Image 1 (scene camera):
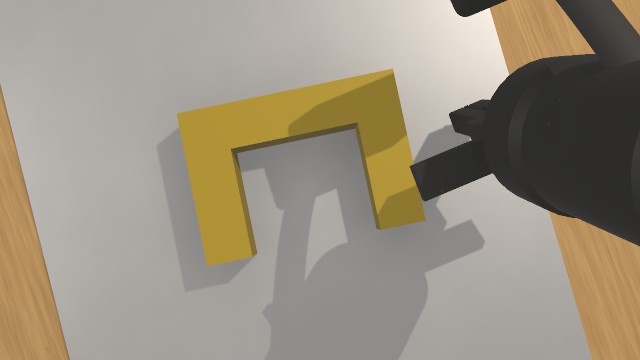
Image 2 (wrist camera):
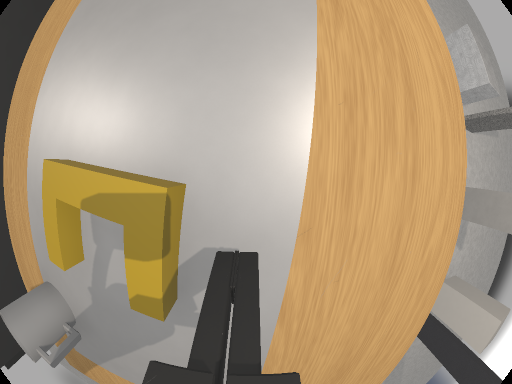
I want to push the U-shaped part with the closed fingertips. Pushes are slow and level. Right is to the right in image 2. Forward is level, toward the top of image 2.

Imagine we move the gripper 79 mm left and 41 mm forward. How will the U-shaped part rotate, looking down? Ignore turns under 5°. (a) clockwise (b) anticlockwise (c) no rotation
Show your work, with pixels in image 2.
The push goes from (237, 259) to (117, 190).
In image 2, it goes mostly left.
The center of mass is at (96, 218).
The push's line passes above the center of mass.
Pushing left, above the center of mass, turns it counterclockwise.
Answer: b

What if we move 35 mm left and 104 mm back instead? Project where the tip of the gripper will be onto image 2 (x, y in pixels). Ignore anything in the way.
(203, 357)

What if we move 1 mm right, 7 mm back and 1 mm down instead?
(240, 268)
